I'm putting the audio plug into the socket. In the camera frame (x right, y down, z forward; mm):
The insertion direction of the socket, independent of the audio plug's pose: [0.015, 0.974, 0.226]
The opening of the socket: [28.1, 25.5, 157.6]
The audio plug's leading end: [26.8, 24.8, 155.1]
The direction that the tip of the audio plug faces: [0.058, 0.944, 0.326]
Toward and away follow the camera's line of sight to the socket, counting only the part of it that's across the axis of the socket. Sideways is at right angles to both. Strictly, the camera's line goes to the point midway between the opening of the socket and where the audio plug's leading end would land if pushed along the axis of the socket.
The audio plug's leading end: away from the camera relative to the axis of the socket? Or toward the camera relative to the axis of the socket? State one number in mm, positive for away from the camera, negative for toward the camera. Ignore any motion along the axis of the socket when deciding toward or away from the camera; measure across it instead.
-2
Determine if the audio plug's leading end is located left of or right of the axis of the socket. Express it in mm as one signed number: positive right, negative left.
-1
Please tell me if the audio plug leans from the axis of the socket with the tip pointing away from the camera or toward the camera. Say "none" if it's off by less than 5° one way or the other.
away
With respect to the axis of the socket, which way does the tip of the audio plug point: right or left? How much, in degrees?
1.3° right
